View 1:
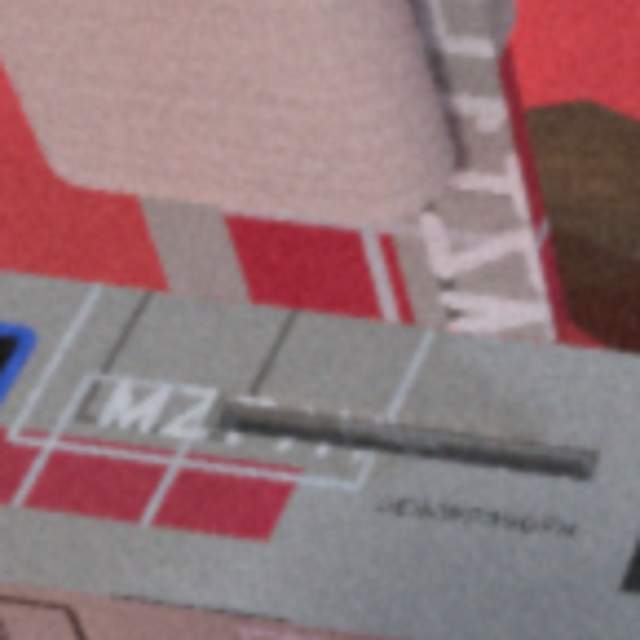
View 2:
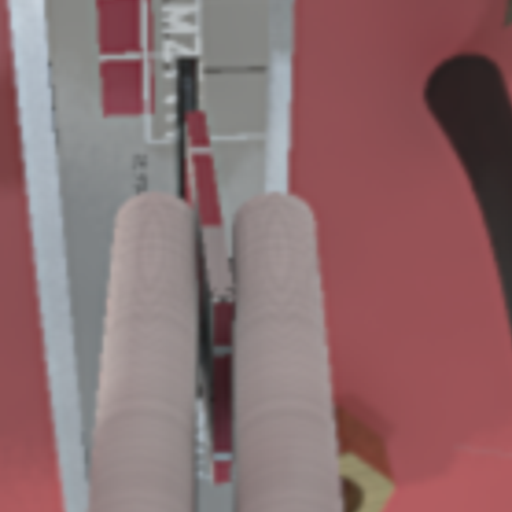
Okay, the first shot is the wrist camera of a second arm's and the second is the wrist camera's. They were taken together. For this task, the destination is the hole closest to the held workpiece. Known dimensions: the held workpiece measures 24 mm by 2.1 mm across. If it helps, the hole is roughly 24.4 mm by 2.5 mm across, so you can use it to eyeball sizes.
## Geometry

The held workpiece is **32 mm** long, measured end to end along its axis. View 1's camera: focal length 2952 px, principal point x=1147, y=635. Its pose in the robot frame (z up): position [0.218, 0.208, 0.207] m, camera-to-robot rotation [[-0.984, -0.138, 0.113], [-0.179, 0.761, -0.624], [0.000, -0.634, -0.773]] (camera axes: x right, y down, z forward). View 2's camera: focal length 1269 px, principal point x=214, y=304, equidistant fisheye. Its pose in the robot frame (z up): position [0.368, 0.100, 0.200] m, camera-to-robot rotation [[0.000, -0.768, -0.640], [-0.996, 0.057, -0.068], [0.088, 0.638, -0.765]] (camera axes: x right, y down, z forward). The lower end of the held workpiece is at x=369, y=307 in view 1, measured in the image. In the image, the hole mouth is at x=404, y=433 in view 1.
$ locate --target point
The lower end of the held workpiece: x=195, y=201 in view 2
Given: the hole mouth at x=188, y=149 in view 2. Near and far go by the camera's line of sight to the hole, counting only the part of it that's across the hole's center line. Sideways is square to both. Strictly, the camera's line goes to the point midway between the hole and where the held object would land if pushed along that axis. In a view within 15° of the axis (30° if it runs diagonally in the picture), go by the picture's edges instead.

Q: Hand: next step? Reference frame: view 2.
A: It's lined up and straight, so slide it straight in.
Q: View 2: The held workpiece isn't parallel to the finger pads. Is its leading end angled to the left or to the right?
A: left
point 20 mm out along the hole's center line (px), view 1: x=336, y=193
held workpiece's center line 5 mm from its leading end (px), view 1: x=351, y=245
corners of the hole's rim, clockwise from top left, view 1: x=226, y=394, x=598, y=444, x=586, y=473, x=212, y=422
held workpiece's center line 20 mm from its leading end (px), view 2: x=211, y=315
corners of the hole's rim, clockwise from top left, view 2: x=176, y=60, x=198, y=59, x=200, y=230, x=180, y=231
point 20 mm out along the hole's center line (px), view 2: x=202, y=250
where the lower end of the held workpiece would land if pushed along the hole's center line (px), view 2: x=188, y=149
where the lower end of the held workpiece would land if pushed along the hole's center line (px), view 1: x=405, y=433
